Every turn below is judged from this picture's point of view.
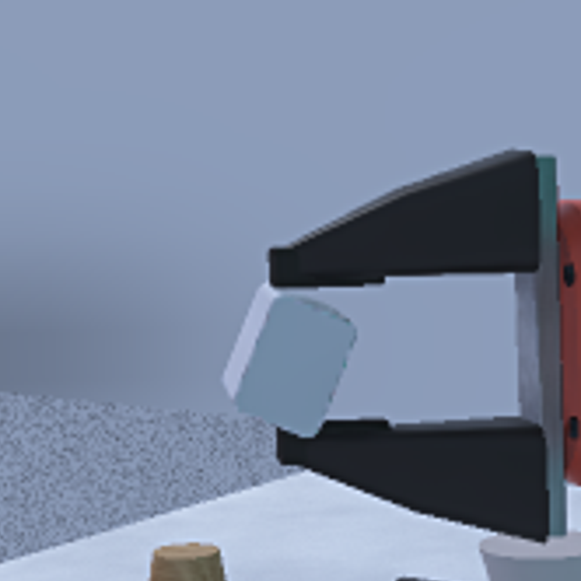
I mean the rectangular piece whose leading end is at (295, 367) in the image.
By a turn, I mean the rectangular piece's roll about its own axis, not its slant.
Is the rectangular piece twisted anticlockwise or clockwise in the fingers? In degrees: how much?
clockwise, 24°
